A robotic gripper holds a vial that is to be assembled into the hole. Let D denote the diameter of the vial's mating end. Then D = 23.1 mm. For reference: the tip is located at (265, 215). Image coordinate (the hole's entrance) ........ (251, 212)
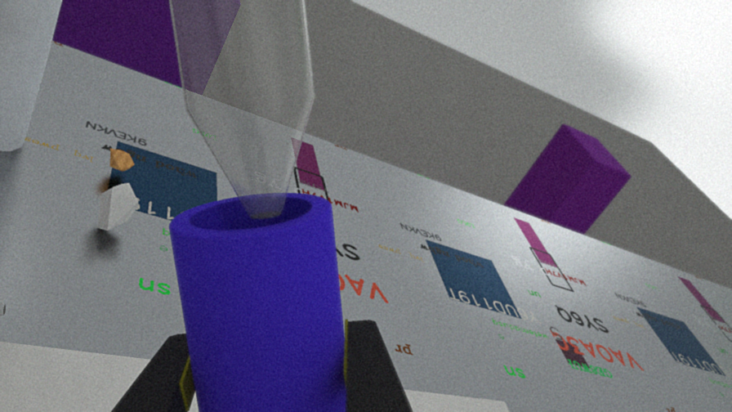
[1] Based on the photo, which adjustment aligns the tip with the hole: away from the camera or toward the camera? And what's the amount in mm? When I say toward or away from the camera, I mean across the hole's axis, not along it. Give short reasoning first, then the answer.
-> Tip at (265, 215), hole at (251, 212)
Gap along the axis ≈ 0.7 mm
Pushed straight in, it lands at (266, 218)
Its miss has a component of 8.5 px toward the camera
Scale that way ≈ 1.31 px/mm
Offset = 8.5 / 1.31 = 6.5 mm
=> Away, 6.5 mm
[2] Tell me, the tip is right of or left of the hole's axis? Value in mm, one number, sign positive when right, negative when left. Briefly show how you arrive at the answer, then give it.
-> Tip at (265, 215), hole at (251, 212)
Gap along the axis ≈ 0.7 mm
Pushed straight in, it lands at (266, 218)
Its miss has a component of 13.6 px right
Scale that way ≈ 5.31 px/mm
Offset = 13.6 / 5.31 = 2.6 mm
=> 2.6
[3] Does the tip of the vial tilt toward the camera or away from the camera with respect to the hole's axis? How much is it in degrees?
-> Toward, 3 degrees
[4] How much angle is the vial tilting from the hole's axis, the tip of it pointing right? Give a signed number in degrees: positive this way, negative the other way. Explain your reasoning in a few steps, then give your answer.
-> Tip at (265, 215)
30 mm back along its center line: (244, 50)
If it were straight, that would be at (245, 50)
The difference has a component of 1.0 px left
At about 5.75 px/mm, that's 1.0 / 5.75 = 0.2 mm
Its rear end leans asin(0.2 / 30) = 0° that way
=> 0
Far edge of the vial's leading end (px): (265, 211)
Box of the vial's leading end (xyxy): [250, 211, 281, 218]
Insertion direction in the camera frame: [0.08, 0.96, 0.25]
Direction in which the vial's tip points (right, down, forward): [0.09, 0.97, 0.21]
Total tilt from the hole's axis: 3 degrees
